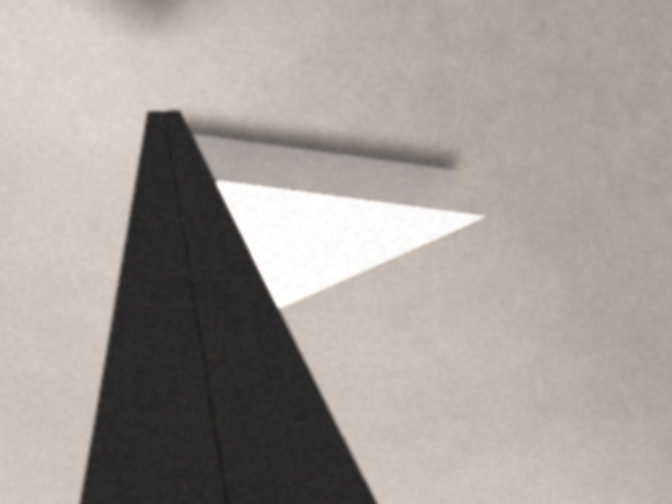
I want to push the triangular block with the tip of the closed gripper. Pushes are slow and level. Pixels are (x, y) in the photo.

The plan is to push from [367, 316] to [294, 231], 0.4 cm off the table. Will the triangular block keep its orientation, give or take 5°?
Yes.
